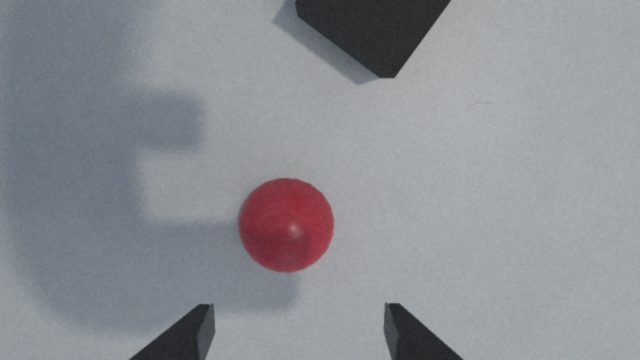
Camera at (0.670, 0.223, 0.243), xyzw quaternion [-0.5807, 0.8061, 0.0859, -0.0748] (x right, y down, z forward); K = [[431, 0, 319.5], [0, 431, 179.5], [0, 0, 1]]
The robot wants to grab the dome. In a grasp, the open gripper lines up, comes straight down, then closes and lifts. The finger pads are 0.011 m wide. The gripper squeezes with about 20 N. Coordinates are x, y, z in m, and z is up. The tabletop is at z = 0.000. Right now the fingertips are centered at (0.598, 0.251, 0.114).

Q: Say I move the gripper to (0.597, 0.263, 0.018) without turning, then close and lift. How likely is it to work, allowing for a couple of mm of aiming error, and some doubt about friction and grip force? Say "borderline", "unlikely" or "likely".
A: unlikely

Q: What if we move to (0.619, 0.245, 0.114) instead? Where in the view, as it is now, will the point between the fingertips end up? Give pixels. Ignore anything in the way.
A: (295, 256)

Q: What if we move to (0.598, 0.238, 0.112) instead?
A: (335, 303)

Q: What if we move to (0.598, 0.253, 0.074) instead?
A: (297, 268)

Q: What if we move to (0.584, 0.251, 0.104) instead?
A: (313, 335)
